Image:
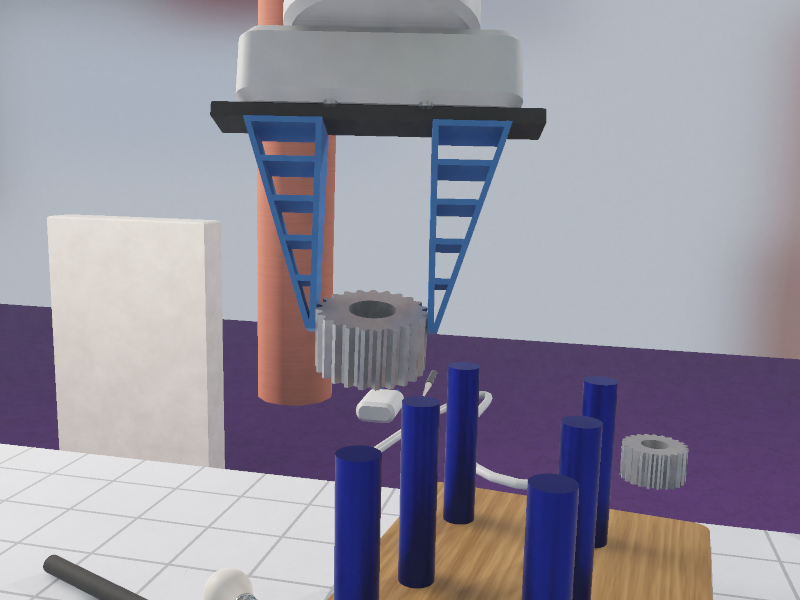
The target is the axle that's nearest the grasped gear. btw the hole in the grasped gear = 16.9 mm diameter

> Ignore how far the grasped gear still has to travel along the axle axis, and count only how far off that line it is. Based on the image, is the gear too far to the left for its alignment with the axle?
Yes
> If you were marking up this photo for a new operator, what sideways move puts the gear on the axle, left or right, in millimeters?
Right, 18.6 mm
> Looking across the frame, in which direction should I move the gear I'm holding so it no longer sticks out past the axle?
To the right.
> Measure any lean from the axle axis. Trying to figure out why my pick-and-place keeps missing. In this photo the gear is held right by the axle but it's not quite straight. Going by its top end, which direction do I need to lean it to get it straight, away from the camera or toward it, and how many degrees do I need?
Away from the camera, 11°
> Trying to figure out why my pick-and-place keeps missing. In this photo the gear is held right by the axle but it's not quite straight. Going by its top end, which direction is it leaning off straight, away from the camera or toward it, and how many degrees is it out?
Toward the camera, 11°
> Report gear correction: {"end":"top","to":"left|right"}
{"end":"top","to":"left"}
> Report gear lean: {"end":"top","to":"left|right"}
{"end":"top","to":"right"}
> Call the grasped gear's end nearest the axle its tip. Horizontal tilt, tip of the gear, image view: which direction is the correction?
Right
